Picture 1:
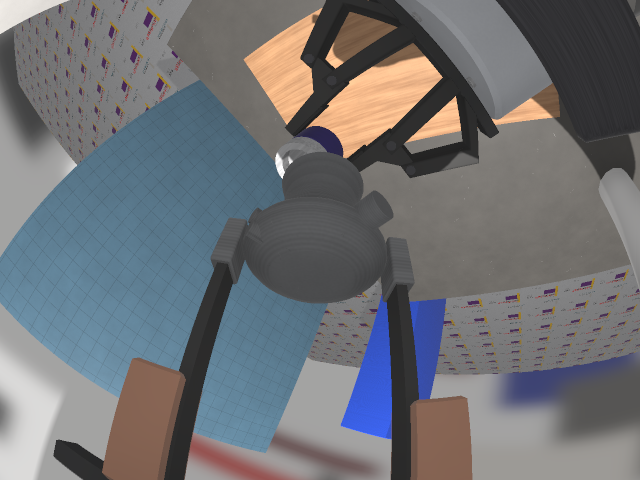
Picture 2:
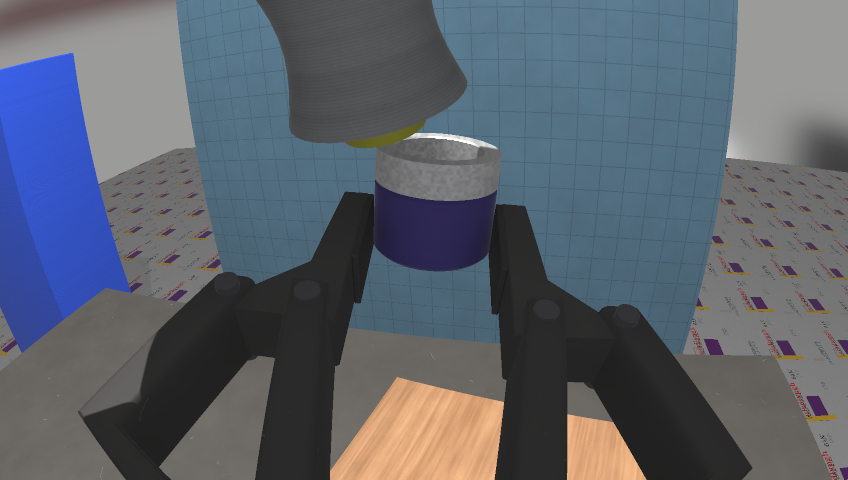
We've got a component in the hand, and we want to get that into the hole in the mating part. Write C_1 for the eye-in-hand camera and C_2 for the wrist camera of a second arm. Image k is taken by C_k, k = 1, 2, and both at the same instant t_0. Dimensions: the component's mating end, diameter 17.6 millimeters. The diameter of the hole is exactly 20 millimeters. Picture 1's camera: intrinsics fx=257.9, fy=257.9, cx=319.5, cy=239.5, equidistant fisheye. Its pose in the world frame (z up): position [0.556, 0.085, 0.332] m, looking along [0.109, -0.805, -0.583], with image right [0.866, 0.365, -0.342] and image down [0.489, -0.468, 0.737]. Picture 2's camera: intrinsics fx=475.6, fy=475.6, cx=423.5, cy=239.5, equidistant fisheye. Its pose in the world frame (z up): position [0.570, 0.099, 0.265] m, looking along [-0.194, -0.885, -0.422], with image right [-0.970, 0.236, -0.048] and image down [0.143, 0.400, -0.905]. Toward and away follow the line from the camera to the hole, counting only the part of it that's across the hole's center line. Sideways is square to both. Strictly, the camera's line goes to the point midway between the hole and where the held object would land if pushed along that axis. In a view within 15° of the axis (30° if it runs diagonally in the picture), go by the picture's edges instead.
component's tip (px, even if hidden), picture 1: (323, 180)
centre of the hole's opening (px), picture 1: (299, 168)
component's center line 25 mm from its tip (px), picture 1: (318, 217)
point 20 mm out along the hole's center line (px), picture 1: (277, 190)
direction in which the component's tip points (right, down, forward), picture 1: [0.08, -0.71, 0.70]
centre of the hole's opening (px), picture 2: (439, 147)
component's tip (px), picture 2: (384, 126)
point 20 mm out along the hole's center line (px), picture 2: (446, 56)
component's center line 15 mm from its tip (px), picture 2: (364, 55)
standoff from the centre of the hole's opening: 6.1 mm
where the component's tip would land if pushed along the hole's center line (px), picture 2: (383, 156)
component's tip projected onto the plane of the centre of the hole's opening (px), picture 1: (328, 174)
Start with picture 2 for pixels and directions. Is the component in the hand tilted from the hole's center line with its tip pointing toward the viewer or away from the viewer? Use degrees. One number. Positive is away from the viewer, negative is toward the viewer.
14
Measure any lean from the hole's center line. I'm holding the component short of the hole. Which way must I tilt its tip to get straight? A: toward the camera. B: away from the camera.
A
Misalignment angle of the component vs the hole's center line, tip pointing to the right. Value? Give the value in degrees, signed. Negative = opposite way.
15
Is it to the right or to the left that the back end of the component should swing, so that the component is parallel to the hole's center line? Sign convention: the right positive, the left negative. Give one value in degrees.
15
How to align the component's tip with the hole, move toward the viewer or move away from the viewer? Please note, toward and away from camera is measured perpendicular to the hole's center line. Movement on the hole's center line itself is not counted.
away
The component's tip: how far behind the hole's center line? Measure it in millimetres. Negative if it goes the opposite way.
-10.2
